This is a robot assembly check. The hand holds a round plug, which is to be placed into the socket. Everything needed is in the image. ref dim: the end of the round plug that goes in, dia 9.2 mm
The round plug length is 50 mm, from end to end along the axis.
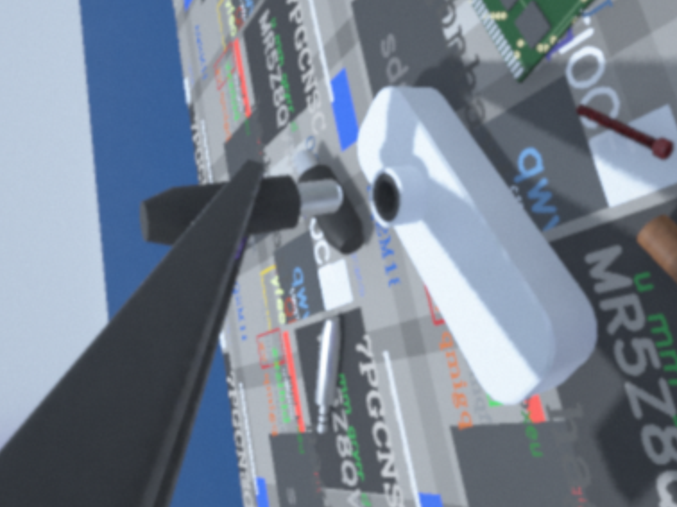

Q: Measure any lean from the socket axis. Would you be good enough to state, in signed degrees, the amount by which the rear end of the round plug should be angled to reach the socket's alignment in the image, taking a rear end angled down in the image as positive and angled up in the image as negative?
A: -2.1°

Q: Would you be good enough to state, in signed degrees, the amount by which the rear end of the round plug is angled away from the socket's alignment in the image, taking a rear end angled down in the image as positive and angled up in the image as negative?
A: +2.1°

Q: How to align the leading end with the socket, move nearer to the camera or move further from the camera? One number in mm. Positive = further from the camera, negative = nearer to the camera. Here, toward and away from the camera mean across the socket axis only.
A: -9.6

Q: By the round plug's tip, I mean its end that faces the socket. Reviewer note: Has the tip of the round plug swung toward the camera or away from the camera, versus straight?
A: The tip has swung 3.5° toward the camera.

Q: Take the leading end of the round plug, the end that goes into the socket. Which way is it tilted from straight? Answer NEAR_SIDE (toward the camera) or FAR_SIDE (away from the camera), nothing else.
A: NEAR_SIDE
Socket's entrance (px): [386, 197]
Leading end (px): [336, 195]
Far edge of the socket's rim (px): [376, 198]
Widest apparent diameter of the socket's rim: 34 px
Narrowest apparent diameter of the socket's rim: 19 px
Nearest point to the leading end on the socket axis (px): [354, 200]
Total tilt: 4.0°
